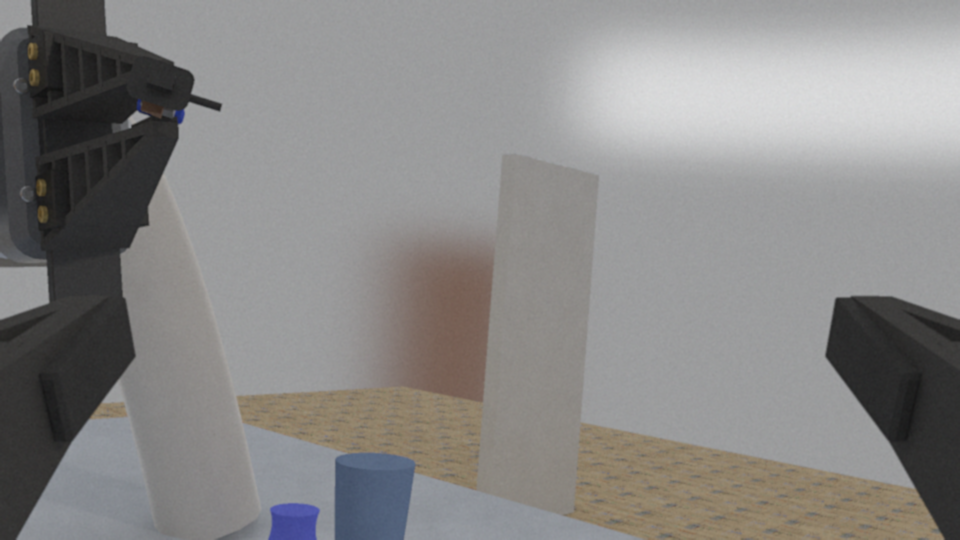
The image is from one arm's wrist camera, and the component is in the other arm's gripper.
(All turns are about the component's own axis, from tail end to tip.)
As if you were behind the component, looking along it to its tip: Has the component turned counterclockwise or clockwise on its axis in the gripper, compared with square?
counterclockwise

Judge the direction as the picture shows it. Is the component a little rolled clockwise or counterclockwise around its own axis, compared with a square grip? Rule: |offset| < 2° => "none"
clockwise

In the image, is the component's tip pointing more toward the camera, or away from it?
toward

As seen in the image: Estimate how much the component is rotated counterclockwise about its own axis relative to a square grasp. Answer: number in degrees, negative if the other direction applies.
-18
